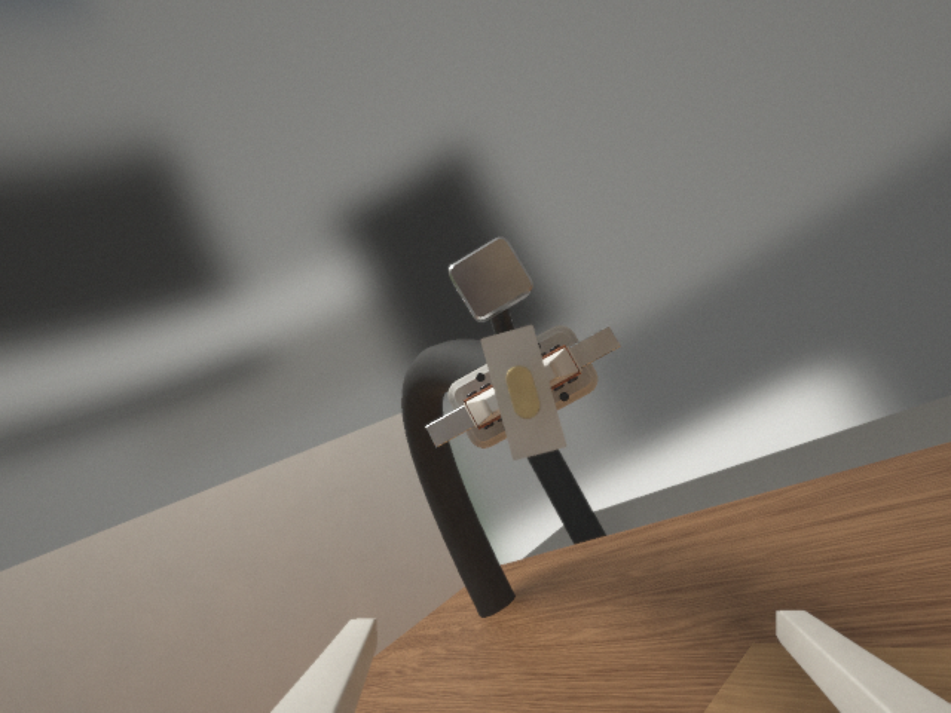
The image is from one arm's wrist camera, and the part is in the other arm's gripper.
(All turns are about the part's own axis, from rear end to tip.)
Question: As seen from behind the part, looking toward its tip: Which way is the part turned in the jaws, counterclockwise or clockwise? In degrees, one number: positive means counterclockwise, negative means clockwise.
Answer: 14

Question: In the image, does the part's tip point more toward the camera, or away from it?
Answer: Toward

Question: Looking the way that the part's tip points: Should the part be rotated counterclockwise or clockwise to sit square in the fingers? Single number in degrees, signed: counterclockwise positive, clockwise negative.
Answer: -14

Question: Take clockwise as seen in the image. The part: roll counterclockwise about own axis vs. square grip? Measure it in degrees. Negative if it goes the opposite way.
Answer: -14
